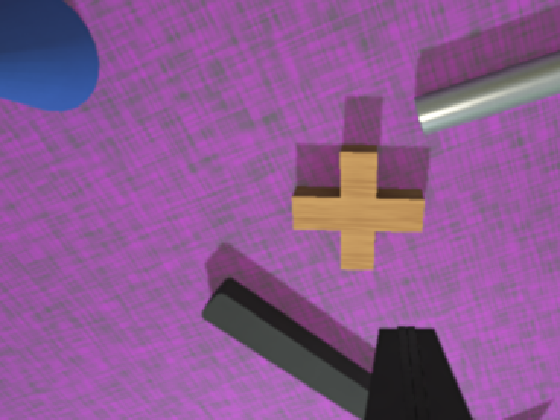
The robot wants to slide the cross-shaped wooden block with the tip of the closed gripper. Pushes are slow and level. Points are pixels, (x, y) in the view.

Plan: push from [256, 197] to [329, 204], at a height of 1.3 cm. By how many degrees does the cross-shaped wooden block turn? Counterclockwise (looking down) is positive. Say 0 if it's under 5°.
0
